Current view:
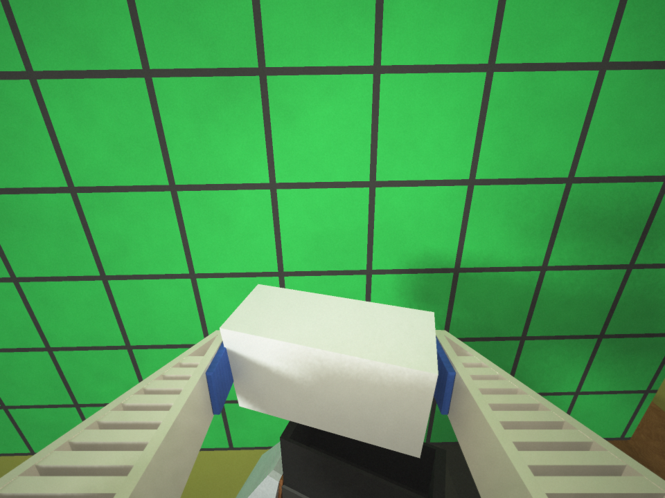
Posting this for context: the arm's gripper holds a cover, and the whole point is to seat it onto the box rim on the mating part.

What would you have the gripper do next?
Swing the cover's tail end 7° farther from the camera, pivoting on its leading end. Roll it 7° clockwise, as seen from its tail end. Move the cover 10.0 mm right and 4.8 mm closer to the camera. Then push it straight on.
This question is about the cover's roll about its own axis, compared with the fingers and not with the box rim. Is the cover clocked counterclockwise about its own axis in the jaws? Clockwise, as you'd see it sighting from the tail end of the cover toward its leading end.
no
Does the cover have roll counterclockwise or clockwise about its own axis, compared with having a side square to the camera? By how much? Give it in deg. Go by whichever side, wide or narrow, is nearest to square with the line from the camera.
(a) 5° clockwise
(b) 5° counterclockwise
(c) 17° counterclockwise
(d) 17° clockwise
d
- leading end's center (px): (331, 398)
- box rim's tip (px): (361, 443)
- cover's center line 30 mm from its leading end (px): (329, 329)
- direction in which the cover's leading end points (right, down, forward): [0.02, 0.90, 0.44]
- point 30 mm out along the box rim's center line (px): (364, 371)
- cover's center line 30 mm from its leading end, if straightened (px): (331, 321)
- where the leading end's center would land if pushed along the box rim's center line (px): (331, 427)
